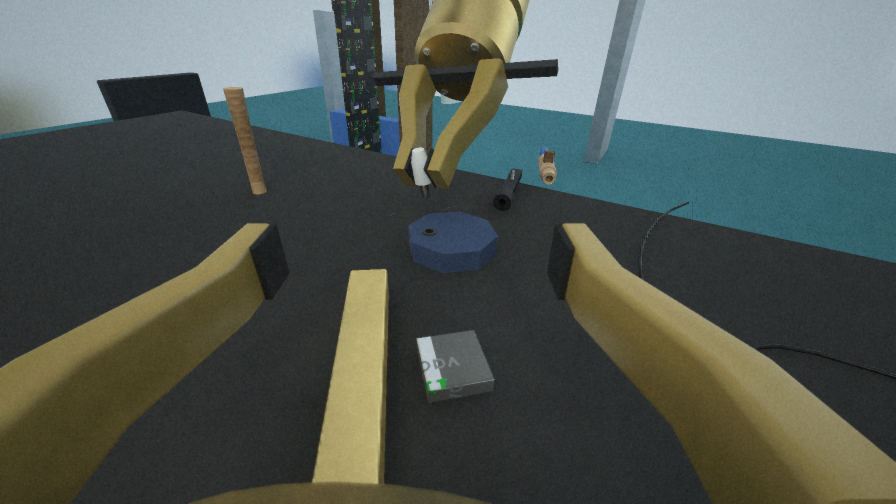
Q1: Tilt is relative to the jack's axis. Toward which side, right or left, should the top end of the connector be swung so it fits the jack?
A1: right
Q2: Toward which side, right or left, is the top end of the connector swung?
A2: left
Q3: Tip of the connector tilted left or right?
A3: Right
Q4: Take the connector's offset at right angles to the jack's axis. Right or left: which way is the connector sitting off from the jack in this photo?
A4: left
